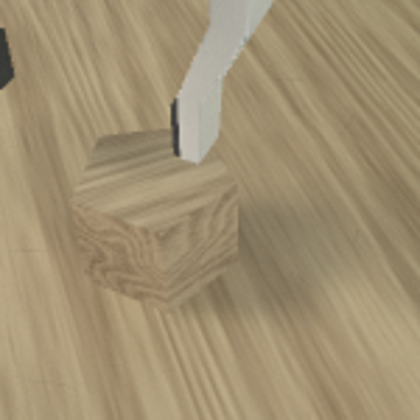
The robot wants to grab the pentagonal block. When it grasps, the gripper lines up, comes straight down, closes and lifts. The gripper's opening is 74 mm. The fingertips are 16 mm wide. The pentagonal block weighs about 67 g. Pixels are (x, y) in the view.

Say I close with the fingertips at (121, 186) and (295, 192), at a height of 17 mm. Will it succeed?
No
